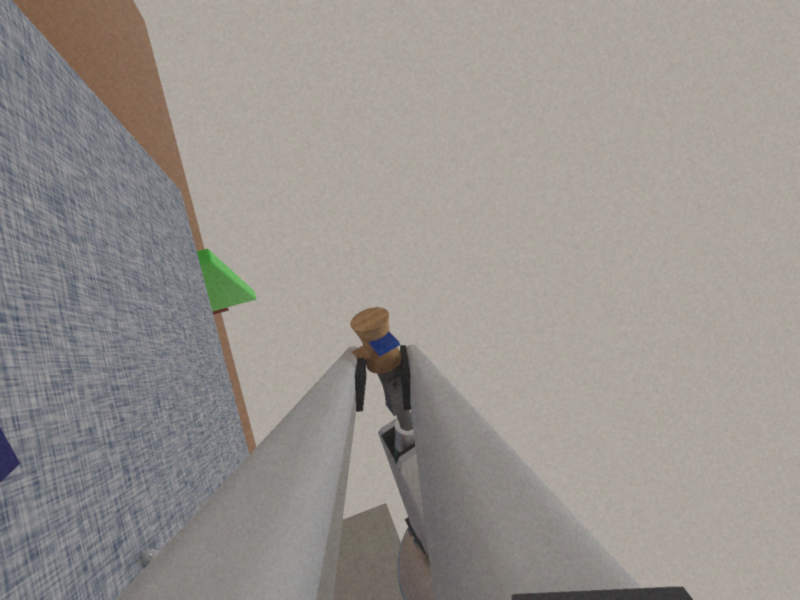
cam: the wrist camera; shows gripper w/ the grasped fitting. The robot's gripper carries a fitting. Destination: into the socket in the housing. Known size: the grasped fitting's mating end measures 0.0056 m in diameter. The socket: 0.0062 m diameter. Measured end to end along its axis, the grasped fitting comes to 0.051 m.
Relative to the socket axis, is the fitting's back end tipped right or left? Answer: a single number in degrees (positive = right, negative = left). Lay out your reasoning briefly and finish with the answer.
Tip at (407, 424)
50 mm back along its center line: (370, 321)
If it were straight, that would be at (411, 319)
The difference has a component of 41.6 px left
At about 3.09 px/mm, that's 41.6 / 3.09 = 13.5 mm
Its back end leans asin(13.5 / 50) = 16° that way, so its tip points right
So: -16
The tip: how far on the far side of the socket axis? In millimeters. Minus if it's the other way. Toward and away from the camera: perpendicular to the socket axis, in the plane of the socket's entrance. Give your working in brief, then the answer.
Tip at (407, 424), socket at (407, 424)
Gap along the axis ≈ 11.2 mm
Pushed straight in, it lands at (406, 443)
Its miss has a component of 18.7 px toward the camera
Scale that way ≈ 1.98 px/mm
Offset = 18.7 / 1.98 = 9.4 mm
So: -9.4
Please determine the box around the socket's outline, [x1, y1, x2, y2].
[399, 419, 414, 430]
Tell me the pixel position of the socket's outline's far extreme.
(407, 419)
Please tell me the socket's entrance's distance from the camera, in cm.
18.1 cm
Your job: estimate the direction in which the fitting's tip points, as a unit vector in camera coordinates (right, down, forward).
[0.25, 0.83, 0.51]
